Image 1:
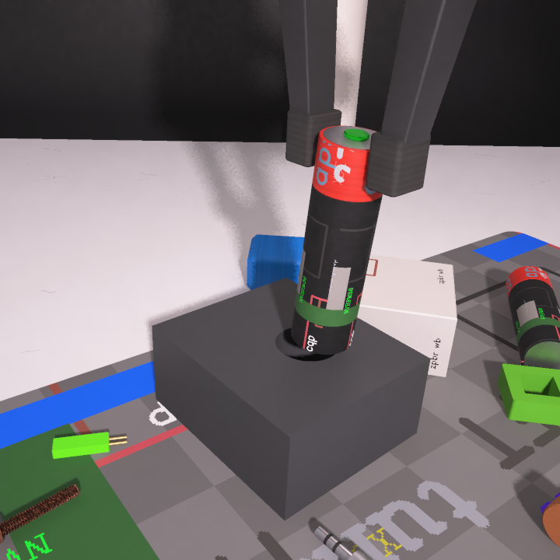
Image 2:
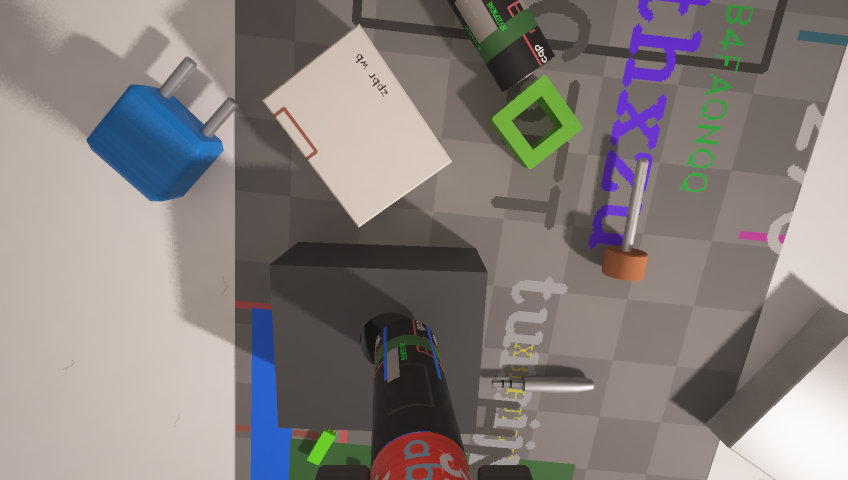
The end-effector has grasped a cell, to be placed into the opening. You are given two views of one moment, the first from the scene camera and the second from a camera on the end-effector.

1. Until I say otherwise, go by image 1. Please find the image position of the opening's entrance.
(307, 342)
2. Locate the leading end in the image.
(321, 335)
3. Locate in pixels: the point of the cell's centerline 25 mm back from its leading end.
(332, 273)
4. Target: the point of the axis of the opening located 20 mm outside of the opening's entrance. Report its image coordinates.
(311, 292)
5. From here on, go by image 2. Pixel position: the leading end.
(405, 346)
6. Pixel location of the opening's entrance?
(391, 341)
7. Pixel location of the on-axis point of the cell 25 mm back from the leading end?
(410, 390)
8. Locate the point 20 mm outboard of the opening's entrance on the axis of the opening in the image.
(386, 372)
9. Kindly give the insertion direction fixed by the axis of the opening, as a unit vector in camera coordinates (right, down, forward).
[0.00, -0.23, 0.97]
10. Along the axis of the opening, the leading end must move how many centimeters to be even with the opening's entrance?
0.52 cm
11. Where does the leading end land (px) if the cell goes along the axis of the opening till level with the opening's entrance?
(406, 339)
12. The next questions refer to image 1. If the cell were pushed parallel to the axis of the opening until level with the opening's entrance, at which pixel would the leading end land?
(320, 348)
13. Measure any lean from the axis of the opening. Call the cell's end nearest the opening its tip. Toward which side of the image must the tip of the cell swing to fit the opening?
Right
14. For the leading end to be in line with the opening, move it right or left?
Left
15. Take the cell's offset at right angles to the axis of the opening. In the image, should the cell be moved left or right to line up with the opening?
Left
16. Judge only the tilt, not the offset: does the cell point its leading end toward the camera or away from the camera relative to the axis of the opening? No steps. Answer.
Away
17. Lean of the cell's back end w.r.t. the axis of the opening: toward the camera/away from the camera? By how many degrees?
4 degrees toward
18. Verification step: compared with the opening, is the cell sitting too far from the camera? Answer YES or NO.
NO
